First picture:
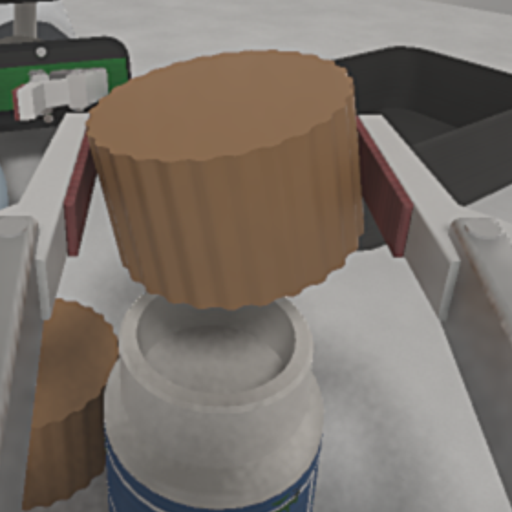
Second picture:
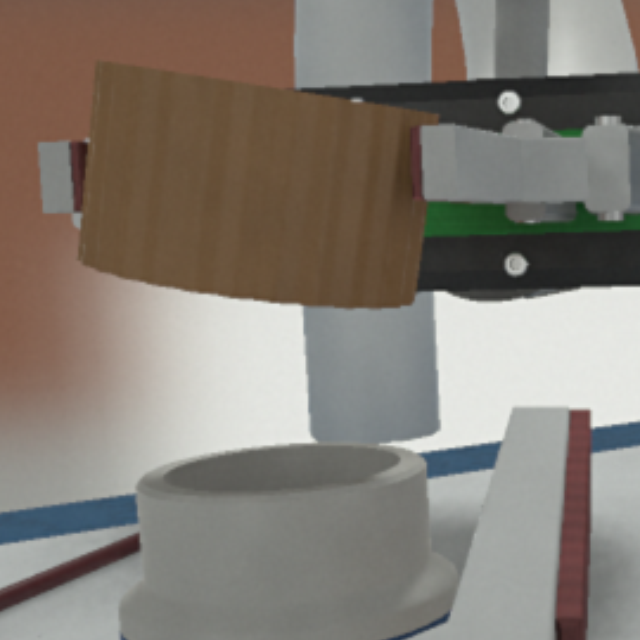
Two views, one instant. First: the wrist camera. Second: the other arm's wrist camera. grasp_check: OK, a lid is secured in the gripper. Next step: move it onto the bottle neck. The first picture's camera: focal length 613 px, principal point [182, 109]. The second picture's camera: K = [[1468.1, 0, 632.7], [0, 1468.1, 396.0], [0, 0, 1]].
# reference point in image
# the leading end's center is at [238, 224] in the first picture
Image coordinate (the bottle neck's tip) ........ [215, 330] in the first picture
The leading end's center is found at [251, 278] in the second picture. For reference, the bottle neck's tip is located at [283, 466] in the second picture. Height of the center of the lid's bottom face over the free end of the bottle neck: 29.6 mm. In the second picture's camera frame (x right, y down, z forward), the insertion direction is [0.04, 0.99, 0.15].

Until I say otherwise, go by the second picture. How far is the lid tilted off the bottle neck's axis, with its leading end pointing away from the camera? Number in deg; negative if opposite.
4
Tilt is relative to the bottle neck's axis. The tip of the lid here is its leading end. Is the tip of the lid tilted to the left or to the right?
The tip is tilted to the left.
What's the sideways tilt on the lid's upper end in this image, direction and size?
Right, 10°
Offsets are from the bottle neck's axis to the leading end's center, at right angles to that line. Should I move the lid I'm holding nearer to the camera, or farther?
I should move it nearer.
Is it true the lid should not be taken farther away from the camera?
Yes
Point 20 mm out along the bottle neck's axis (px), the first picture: [218, 257]
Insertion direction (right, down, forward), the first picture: [-0.01, 0.93, 0.38]
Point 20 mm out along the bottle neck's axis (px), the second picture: [274, 340]
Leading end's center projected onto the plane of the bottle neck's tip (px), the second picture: [265, 465]
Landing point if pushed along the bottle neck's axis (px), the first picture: [232, 335]
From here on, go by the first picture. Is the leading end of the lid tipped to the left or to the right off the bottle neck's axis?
Right
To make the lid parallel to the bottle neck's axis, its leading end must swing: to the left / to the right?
Left
